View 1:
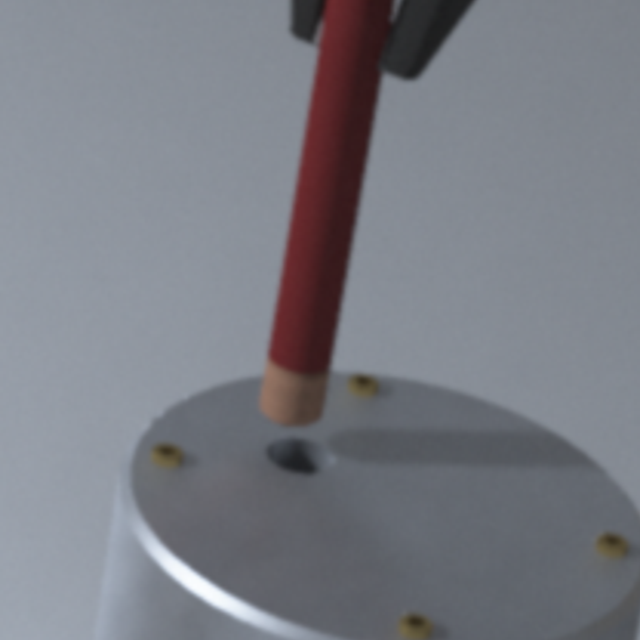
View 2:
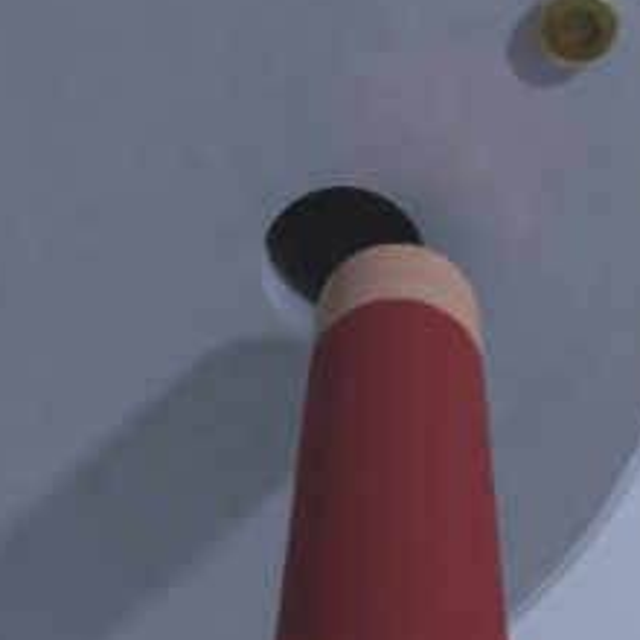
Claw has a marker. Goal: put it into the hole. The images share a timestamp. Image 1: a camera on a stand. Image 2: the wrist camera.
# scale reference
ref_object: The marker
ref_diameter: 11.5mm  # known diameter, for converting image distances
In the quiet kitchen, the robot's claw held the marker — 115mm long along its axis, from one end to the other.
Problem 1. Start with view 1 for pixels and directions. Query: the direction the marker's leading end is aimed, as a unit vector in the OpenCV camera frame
[-0.12, 0.87, 0.48]
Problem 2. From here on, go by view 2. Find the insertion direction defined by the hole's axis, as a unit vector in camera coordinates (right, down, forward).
[-0.09, -0.32, 0.94]
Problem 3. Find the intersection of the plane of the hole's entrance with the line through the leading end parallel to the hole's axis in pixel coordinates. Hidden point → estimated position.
(398, 283)
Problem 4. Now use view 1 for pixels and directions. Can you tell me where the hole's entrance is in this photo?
(299, 455)
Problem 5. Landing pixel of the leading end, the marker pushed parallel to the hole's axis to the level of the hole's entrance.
(285, 444)
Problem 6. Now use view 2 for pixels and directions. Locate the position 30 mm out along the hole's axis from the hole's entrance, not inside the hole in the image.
(326, 438)
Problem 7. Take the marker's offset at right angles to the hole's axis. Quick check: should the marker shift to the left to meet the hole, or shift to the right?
It should shift to the left.
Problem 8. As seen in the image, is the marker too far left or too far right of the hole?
Too far right
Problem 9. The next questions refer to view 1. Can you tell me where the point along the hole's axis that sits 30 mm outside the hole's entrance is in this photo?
(325, 309)
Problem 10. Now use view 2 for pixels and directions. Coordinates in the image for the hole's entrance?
(343, 264)
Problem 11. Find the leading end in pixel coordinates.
(397, 315)
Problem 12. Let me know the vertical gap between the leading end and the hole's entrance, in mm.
6
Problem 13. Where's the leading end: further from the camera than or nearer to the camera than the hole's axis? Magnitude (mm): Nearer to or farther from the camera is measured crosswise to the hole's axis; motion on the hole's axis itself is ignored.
1 mm further
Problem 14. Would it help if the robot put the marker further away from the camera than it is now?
No
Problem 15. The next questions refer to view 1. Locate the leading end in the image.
(290, 413)
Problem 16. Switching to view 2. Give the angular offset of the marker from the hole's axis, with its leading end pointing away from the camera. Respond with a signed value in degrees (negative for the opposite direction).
0
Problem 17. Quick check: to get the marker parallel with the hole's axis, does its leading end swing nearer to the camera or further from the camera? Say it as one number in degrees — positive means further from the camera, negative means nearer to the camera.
0
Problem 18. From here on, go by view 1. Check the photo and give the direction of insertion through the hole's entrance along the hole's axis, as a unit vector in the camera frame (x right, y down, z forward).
[-0.12, 0.87, 0.48]
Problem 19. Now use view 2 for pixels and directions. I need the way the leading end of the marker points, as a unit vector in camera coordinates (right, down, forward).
[-0.09, -0.32, 0.94]
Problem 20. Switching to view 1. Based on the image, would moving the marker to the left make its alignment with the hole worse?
Yes
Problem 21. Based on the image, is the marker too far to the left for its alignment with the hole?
Yes
